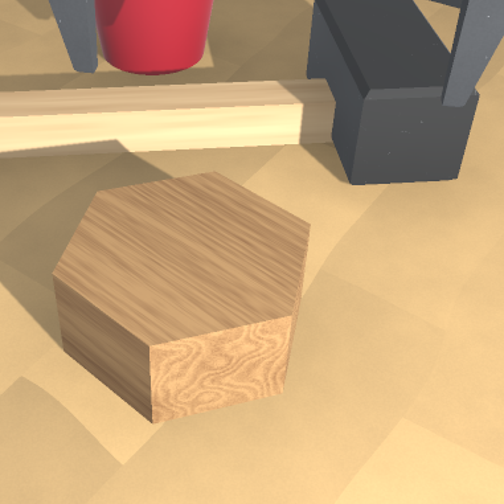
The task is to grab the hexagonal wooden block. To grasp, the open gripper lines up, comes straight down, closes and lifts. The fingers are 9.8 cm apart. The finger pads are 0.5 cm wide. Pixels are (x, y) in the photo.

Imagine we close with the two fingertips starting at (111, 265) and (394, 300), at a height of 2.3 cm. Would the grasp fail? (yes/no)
yes
